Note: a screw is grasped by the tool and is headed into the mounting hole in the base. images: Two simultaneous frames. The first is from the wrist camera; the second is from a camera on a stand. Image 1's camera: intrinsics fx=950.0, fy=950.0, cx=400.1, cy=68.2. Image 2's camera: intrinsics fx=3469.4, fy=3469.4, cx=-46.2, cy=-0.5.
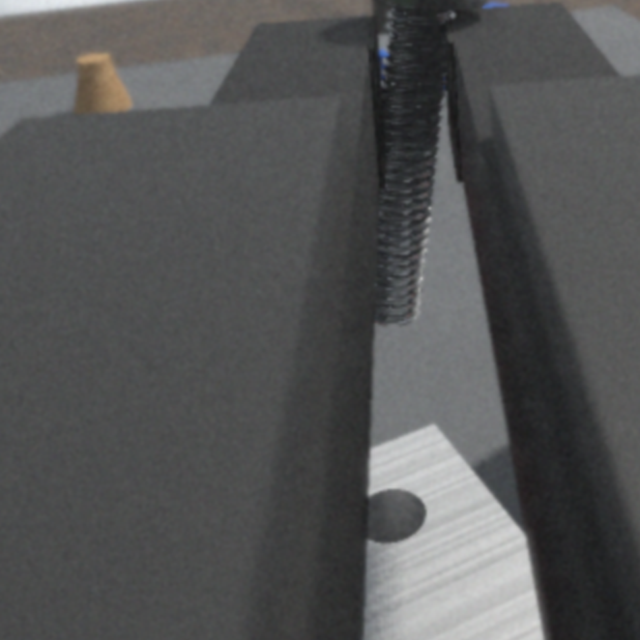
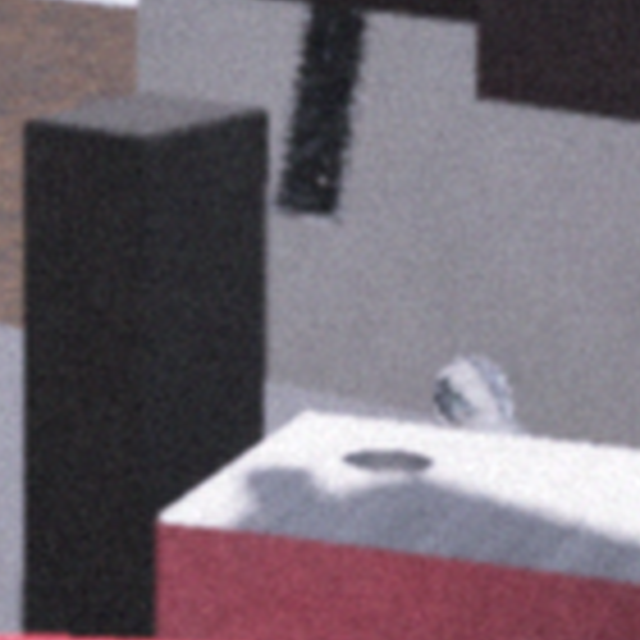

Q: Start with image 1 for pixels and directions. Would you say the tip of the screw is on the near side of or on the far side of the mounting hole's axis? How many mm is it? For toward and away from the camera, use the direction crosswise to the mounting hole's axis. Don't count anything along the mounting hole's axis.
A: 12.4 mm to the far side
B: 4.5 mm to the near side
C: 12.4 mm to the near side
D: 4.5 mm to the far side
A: A
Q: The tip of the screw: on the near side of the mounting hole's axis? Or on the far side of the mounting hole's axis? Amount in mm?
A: 12.4 mm to the far side
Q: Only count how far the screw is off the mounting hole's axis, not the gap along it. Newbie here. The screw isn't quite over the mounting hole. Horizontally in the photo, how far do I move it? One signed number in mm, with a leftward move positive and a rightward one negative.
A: +2.7 mm
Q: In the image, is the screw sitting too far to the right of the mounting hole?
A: Yes
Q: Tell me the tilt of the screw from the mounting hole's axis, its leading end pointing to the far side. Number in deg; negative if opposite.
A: +1
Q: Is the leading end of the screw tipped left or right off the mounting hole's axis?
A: left
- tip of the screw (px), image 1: [388, 310]
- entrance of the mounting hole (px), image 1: [390, 515]
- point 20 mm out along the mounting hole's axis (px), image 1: [373, 375]
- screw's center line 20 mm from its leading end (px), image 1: [404, 168]
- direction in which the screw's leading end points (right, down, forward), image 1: [-0.10, 0.95, 0.30]
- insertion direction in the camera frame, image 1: [0.09, 0.95, 0.29]
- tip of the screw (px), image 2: [306, 216]
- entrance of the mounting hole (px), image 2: [387, 460]
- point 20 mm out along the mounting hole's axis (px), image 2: [391, 248]
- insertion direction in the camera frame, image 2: [0.00, 0.99, 0.14]
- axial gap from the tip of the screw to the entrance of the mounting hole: 20.8 mm
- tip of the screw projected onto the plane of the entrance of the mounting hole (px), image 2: [303, 429]
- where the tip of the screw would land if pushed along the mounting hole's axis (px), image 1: [403, 445]
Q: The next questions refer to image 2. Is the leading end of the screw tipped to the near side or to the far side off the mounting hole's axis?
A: near side
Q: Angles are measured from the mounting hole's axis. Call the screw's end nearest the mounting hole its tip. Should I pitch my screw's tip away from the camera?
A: Yes.
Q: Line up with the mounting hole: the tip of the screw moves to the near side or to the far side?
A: near side
